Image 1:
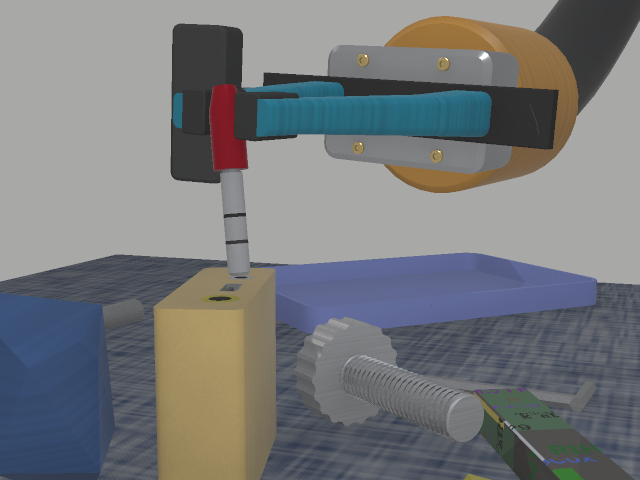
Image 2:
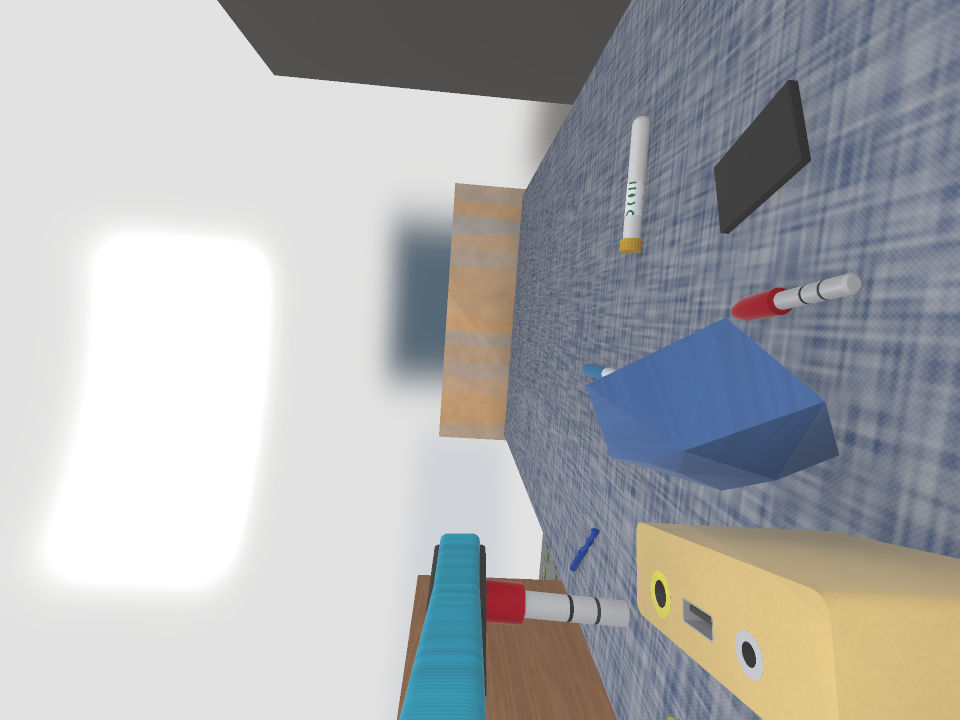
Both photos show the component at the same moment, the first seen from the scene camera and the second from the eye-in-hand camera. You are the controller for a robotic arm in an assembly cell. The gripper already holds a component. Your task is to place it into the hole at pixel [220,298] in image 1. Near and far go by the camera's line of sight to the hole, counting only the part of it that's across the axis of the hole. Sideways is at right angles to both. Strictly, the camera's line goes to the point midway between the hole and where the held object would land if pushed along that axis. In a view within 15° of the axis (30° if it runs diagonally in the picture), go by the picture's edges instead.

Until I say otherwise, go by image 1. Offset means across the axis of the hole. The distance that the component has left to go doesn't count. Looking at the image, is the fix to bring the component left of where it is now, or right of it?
The fix is to bring it left.
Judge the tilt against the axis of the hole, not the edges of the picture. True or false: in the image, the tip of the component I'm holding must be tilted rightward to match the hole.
False
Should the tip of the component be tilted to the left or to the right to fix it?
The tip should be tilted to the left.
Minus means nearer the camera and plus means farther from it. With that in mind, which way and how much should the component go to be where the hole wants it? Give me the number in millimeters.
+5 mm
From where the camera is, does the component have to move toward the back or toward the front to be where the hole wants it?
back
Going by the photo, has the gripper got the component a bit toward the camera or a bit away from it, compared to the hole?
A bit toward the camera, 5 mm.
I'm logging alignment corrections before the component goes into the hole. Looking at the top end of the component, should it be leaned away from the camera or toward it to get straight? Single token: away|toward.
toward
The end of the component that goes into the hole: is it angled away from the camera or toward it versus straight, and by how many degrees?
Toward the camera, 7.4°
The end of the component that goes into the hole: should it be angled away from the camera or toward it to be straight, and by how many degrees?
Away from the camera, 7.4°
